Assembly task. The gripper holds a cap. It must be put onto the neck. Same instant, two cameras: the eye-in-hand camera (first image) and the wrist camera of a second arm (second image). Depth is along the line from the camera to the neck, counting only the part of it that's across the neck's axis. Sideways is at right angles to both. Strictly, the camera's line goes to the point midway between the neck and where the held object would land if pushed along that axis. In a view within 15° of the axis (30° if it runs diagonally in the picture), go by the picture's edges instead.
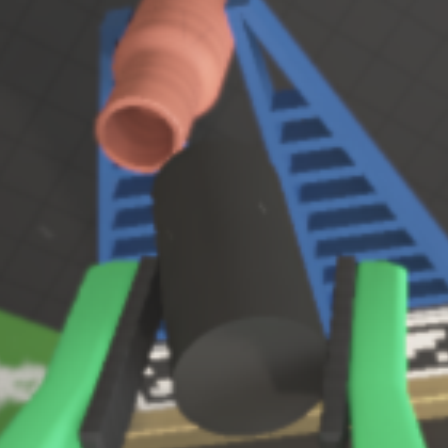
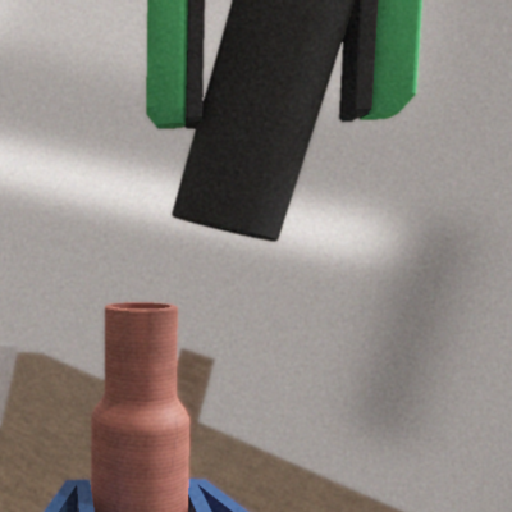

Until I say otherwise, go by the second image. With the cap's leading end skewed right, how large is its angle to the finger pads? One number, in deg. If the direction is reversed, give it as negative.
-15
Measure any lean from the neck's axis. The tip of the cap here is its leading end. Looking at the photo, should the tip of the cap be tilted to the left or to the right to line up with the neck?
To the right.
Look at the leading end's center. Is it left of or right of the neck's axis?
right
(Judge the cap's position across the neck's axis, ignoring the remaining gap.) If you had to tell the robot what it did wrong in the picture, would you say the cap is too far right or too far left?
I'd say it's too far right.
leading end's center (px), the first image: [216, 193]
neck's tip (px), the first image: [139, 136]
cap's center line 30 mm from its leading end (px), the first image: [253, 376]
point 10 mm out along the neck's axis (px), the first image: [120, 182]
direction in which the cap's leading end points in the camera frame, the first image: [-0.26, -0.57, 0.78]
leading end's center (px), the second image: [222, 229]
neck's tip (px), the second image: [140, 305]
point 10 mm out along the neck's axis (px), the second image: [141, 234]
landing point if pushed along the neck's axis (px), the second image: [220, 307]
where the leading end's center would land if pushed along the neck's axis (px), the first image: [230, 144]
